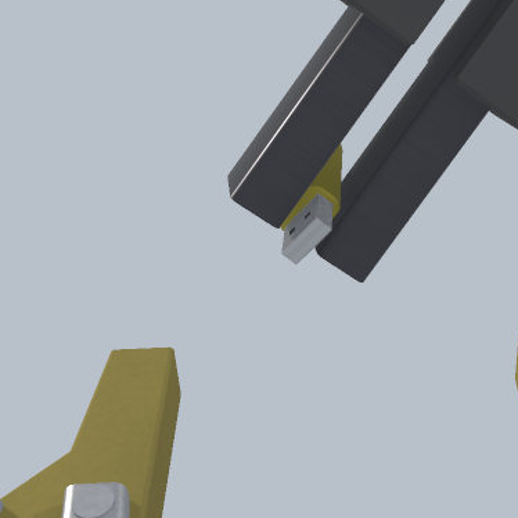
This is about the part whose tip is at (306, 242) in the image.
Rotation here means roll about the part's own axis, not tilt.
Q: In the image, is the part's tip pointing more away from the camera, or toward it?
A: Toward
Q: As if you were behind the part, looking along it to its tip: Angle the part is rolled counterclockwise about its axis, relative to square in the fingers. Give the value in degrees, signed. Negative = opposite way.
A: 5
